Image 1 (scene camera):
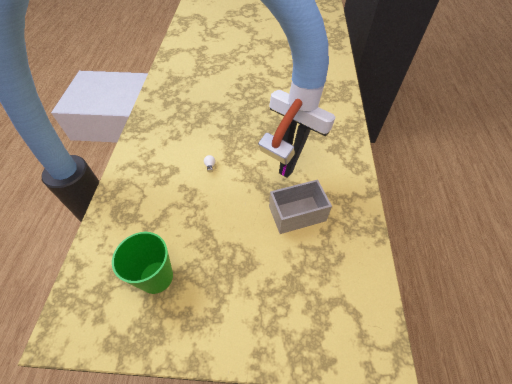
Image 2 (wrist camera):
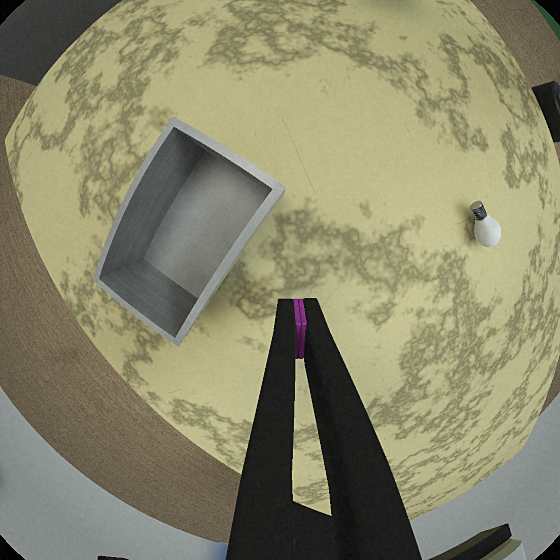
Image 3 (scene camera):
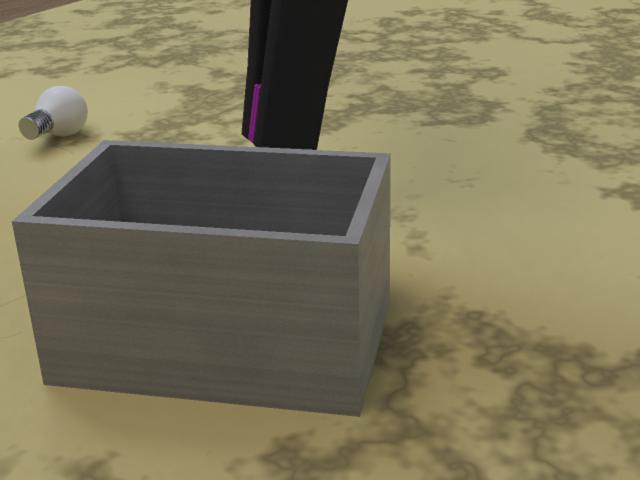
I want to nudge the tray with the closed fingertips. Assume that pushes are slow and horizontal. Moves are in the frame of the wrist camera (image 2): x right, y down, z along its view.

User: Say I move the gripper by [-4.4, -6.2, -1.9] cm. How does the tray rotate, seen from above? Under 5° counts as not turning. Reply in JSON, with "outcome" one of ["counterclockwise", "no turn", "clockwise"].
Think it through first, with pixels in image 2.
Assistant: The push goes from [296, 316] to [208, 193].
In image 2, it goes mostly up.
The center of mass is at [191, 231]. Projected to the push's height, it's at [179, 234].
The push's line passes right of the center of mass.
Pushing up, right of the center of mass, turns it counterclockwise.
Answer: {"outcome": "counterclockwise"}
